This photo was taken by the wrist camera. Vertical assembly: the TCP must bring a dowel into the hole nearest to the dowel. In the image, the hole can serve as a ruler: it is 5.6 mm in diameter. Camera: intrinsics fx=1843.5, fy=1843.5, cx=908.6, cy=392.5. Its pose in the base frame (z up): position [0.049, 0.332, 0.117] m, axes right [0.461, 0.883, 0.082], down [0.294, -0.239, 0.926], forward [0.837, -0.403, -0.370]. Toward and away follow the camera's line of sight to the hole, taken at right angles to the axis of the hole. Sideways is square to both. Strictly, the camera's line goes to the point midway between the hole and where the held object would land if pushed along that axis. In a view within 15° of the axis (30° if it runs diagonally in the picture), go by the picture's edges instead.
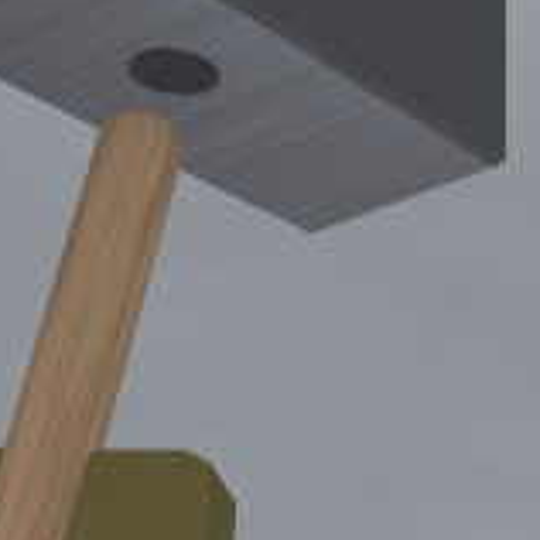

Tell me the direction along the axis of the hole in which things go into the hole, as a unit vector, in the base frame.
[0.00, 0.00, -1.00]
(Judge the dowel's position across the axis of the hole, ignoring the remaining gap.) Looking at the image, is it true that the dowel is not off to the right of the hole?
Yes
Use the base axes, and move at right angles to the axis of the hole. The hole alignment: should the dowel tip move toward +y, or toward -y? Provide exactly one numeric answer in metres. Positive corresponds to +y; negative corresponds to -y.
0.0024
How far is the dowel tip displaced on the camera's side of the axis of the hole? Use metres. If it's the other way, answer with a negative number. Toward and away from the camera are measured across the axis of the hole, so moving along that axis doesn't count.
-0.0020
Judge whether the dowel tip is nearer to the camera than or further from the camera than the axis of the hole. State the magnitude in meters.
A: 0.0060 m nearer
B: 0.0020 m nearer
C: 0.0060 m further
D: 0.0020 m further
D
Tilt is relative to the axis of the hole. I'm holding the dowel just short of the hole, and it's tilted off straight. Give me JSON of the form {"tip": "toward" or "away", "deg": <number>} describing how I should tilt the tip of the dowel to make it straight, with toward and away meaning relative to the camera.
{"tip": "toward", "deg": 6.9}
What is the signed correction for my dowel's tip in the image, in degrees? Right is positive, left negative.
-8.4°
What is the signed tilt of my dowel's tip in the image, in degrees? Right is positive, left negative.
8.4°
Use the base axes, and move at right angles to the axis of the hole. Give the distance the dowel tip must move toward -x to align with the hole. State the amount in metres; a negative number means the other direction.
0.0003
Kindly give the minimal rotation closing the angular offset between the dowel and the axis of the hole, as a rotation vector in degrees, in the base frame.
[0, 11, 0]
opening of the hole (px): [173, 72]
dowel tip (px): [148, 119]
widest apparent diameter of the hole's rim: 95 px
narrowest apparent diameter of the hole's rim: 45 px
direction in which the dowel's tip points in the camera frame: [0.01, -0.85, 0.52]
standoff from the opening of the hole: 0.0025 m
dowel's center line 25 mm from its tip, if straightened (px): [118, 487]
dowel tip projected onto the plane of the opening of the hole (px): [151, 85]
